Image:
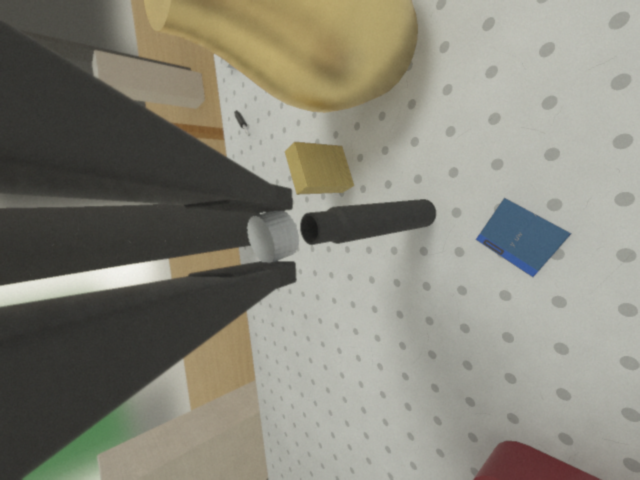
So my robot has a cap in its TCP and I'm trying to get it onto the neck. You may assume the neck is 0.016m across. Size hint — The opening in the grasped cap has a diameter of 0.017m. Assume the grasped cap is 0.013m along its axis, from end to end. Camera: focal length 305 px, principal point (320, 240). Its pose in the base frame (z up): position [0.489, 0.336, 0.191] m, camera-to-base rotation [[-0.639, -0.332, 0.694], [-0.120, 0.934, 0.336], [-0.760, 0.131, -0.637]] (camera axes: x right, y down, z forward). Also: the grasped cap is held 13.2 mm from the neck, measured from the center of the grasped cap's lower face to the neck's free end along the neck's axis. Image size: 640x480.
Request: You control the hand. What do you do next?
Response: Tilt the cap's back end 9° up in the image, pivoting on its leading end. Shift the cap 2 mm towards the camera. Then slide it straight on.
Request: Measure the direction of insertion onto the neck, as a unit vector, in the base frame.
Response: [0.00, 0.00, -1.00]
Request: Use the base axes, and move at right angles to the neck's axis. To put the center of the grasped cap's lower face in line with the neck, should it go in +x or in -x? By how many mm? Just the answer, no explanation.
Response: -x, 2 mm
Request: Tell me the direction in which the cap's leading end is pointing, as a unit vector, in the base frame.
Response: [0.04, -0.15, -0.99]
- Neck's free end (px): (309, 228)
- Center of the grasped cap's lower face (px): (284, 232)
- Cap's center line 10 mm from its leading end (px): (265, 238)
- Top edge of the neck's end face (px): (307, 212)
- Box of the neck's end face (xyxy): [299, 212, 320, 245]
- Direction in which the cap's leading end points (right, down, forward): [0.74, -0.29, 0.60]
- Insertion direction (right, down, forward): [0.76, -0.13, 0.64]
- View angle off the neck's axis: 52°
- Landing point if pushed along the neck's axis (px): (307, 229)
